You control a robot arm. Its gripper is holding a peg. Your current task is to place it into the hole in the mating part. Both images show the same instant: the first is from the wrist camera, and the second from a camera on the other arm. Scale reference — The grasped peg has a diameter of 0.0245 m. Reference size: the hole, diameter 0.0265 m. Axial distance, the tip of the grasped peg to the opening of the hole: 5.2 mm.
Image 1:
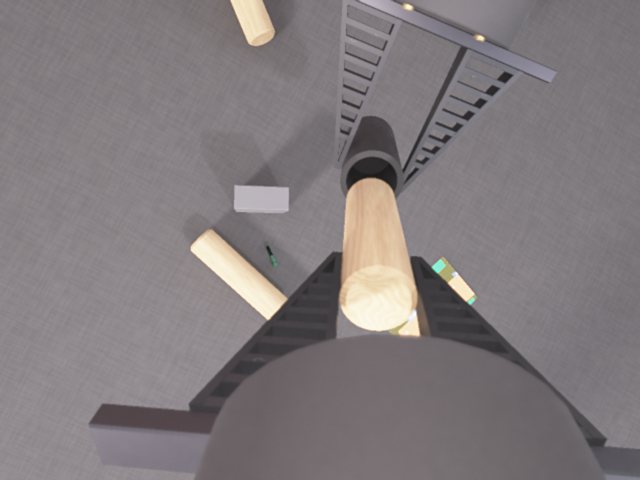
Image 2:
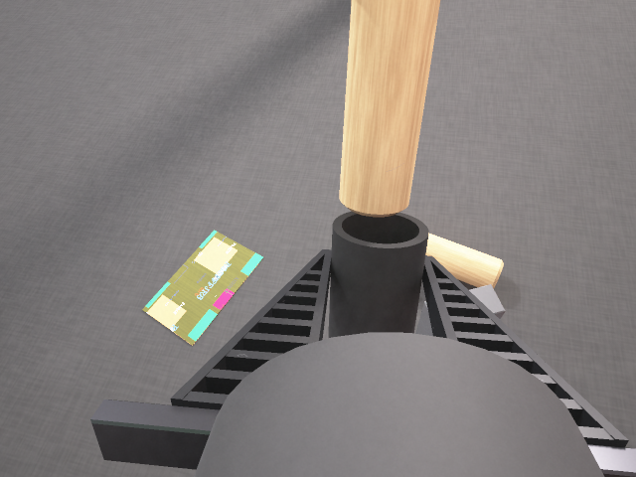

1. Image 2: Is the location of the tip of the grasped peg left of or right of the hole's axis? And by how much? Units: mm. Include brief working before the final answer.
Tip at (373, 204), hole at (380, 226)
Gap along the axis ≈ 5.2 mm
Pushed straight in, it lands at (372, 217)
Its miss has a component of 8.7 px left
Scale that way ≈ 2.87 px/mm
Offset = 8.7 / 2.87 = 3.0 mm
Final answer: 3.0 mm left
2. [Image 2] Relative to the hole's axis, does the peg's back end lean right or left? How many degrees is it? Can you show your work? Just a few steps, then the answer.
Tip at (373, 204)
50 mm back along its center line: (389, 50)
If it were straight, that would be at (385, 49)
The difference has a component of 4.1 px right
At about 3.38 px/mm, that's 4.1 / 3.38 = 1.2 mm
Its back end leans asin(1.2 / 50) = 1° that way, so its tip points left
Final answer: 1° right
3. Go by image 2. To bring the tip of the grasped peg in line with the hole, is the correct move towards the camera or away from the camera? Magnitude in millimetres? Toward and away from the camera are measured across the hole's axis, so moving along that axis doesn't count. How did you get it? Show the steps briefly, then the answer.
Image 2: tip at (373, 204), hole at (380, 226)
Image 1: tip at (370, 200), hole at (371, 181)
Let g be the gap along the axis, d the offset away from image 2's camera, and s the offset to the right in image 2
s ≈ -3.0 mm
In image 2 it looks 7.8 mm out along the axis: 0.92 g + 0.4 d = 7.8
In image 1 it looks 9.5 mm out along the axis: 0.37 g + 0.8 d - 0.46 s = 9.5
Solving: g = 5.1 mm, d = 7.8 mm
Final answer: 7.8 mm towards
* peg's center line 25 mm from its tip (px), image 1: (371, 218)
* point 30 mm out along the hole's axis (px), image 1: (372, 206)
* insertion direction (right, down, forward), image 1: [0.09, -0.50, 0.86]
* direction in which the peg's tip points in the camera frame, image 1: [0.08, -0.43, 0.90]
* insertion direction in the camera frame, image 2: [-0.02, 0.90, 0.43]
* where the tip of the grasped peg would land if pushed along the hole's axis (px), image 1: (370, 195)
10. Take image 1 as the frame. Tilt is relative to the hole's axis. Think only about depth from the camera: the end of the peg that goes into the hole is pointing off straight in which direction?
Away from the camera
